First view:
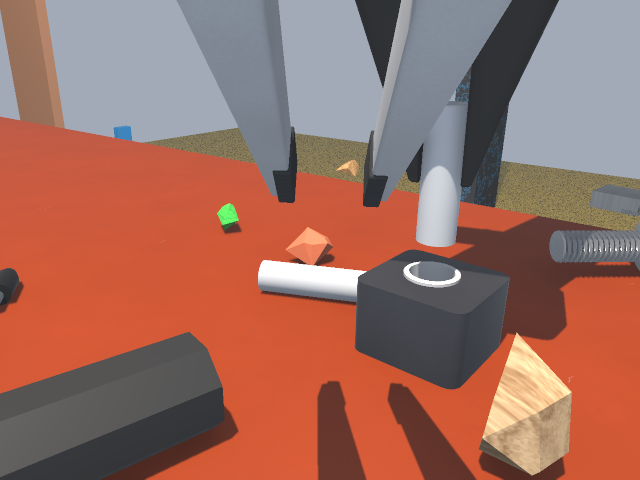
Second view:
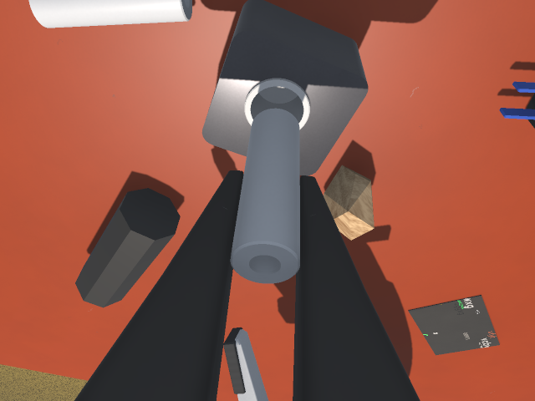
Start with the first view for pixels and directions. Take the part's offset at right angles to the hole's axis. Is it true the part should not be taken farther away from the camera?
Yes

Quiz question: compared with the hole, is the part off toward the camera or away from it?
Away from it

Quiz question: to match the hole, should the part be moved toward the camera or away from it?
Toward it
